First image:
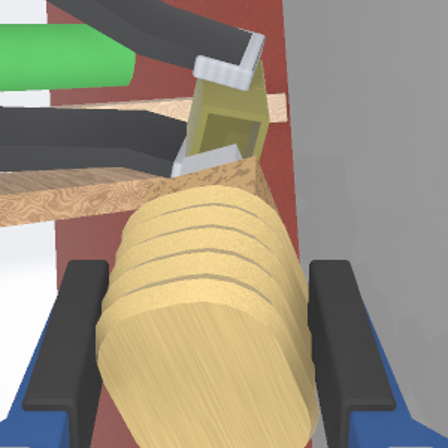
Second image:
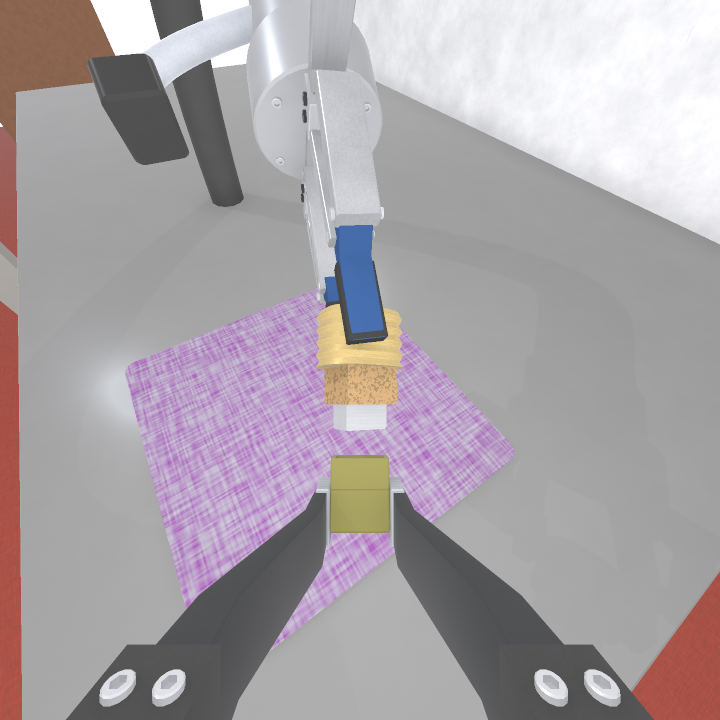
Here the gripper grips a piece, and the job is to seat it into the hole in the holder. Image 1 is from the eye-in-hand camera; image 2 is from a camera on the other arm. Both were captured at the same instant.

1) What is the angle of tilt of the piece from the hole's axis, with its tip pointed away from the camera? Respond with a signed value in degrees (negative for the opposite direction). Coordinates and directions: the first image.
1.2
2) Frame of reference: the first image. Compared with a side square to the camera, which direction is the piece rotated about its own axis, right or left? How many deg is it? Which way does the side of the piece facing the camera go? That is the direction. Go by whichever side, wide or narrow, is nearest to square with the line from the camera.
Left, 24.5 degrees
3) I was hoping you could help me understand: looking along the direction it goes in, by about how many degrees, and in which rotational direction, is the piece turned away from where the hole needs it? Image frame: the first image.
31.5° counterclockwise
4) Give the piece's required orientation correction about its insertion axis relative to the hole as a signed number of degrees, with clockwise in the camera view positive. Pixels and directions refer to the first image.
31.5°
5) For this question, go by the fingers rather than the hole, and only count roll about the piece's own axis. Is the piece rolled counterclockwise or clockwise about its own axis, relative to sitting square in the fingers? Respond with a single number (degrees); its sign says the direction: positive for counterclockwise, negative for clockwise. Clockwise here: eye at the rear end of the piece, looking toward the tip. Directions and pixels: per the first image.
20.2
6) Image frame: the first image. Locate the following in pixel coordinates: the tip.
(226, 187)
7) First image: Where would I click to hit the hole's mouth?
(225, 155)
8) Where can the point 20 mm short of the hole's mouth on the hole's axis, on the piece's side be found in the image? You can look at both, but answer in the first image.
(226, 209)
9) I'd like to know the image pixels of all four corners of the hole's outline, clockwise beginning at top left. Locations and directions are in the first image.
(208, 112), (261, 122), (241, 196), (191, 187)
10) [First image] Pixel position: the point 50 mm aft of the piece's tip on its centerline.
(207, 370)
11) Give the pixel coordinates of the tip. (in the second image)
(360, 428)
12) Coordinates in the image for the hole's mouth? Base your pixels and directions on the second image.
(360, 456)
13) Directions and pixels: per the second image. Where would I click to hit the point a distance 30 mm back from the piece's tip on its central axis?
(359, 365)
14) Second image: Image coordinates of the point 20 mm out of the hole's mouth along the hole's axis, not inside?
(360, 412)
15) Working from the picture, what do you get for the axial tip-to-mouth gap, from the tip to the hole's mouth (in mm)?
12.4 mm
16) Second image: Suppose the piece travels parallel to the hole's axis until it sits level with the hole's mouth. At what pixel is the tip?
(360, 456)
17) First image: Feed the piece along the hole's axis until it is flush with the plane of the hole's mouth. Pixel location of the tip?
(225, 155)
